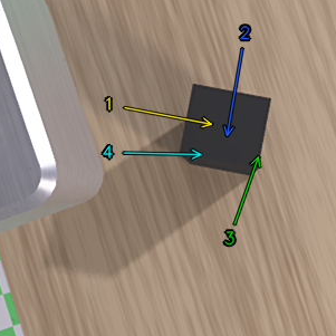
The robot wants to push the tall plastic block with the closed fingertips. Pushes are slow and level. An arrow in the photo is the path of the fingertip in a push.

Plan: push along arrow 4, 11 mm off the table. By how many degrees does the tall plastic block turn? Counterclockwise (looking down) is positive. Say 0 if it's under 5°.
14
